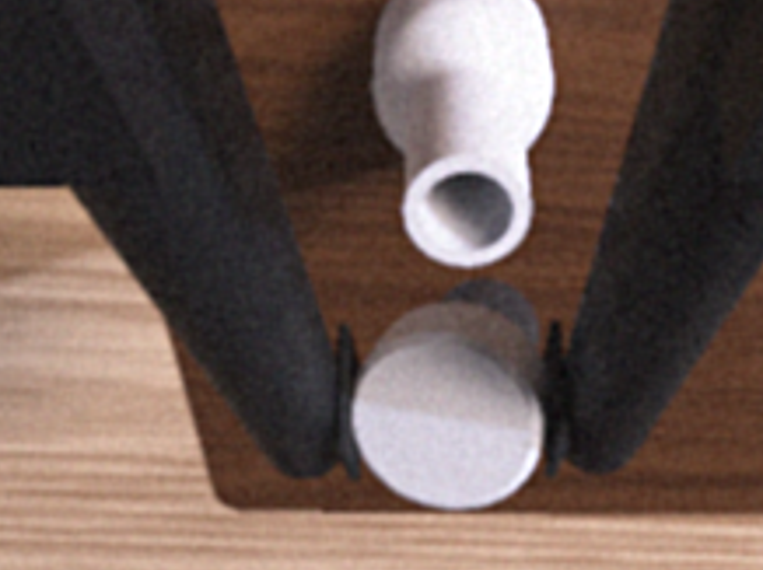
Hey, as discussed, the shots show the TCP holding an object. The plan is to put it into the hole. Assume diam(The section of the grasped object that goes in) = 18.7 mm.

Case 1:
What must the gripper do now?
Tilt the object's rear end 11 degrees right and 20 degrees to the far side, pivoting on its leading end. Move the object 2.3 mm left and 10.9 mm to the far side. Then push it straight in.
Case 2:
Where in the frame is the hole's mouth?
(467, 213)
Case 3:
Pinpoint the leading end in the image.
(485, 331)
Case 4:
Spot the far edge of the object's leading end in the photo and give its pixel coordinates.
(484, 380)
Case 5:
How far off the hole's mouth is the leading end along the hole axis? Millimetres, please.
48.9 mm
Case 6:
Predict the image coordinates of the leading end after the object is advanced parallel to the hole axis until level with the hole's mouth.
(476, 163)
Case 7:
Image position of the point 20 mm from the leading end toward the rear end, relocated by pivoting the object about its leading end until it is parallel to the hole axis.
(490, 421)
